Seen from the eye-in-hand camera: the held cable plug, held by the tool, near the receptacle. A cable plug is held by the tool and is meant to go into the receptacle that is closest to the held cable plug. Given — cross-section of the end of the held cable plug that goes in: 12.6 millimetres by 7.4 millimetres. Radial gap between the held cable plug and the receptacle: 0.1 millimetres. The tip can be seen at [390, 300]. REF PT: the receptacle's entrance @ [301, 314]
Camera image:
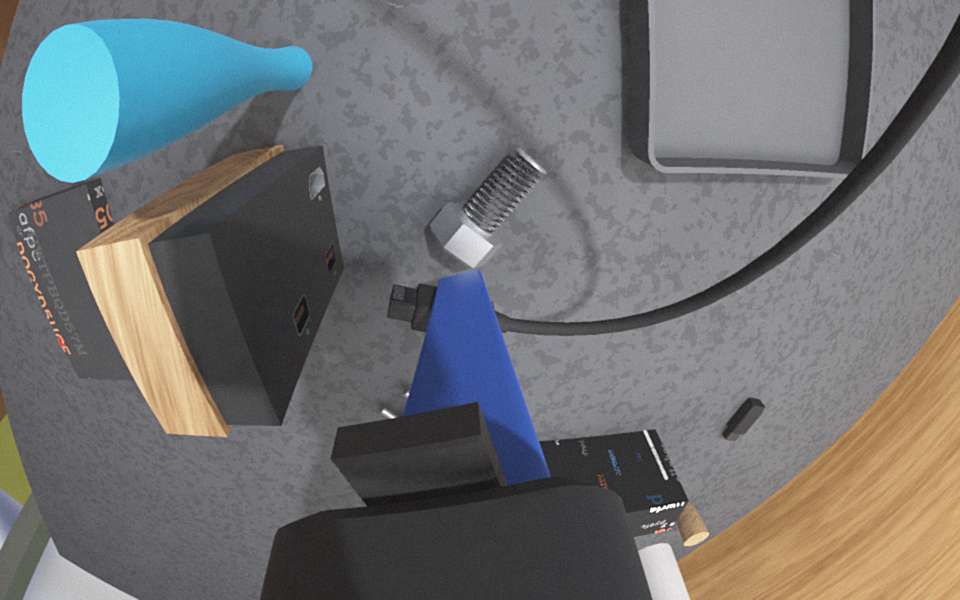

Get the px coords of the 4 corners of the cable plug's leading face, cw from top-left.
[393, 282], [390, 301], [386, 319], [389, 299]
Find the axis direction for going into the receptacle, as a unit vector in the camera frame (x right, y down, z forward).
[-1.00, 0.07, -0.03]
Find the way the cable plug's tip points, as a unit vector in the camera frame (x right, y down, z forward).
[-0.95, -0.21, -0.22]
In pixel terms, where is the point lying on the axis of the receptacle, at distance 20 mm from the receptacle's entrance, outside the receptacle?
[360, 310]
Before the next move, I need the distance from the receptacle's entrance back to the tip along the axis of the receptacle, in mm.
27.6
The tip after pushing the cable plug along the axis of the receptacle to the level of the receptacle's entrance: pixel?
[313, 306]
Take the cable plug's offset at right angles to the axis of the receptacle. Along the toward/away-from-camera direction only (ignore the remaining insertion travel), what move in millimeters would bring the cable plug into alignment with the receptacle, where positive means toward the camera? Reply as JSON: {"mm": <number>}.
{"mm": 11.8}
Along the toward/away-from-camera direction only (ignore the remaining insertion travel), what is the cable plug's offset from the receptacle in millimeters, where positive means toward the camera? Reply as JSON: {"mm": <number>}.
{"mm": -11.8}
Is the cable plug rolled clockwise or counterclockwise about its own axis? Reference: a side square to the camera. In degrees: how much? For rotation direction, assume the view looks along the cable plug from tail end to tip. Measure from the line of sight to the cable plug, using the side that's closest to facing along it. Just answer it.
32° counterclockwise
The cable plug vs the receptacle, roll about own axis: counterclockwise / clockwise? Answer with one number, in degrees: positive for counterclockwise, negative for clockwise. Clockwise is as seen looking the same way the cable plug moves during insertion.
0
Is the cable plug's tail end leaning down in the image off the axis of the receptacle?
yes
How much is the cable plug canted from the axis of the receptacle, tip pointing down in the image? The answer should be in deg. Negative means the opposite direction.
-16
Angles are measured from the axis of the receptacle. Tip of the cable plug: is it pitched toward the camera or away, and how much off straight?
Toward, 11°
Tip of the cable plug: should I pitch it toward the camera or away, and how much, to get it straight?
Away, 11°
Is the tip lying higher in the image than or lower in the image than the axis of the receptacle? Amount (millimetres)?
2.6 mm higher
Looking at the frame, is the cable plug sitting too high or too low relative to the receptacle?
Too high
